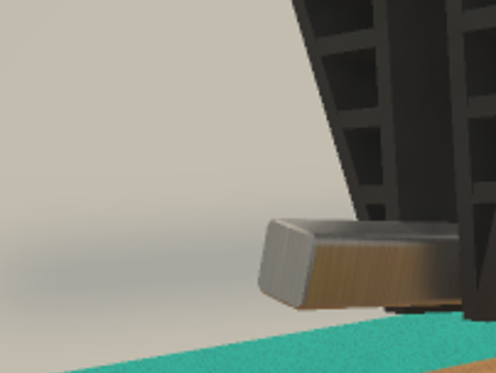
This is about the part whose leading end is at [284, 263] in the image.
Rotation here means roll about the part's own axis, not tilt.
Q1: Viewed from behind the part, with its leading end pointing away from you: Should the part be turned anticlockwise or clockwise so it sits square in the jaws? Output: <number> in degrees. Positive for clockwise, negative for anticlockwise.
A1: 14.0

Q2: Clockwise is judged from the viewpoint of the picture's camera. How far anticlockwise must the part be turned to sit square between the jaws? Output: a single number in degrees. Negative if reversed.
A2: 14.0

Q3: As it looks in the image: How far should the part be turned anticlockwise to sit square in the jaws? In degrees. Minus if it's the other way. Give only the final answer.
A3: 14.0
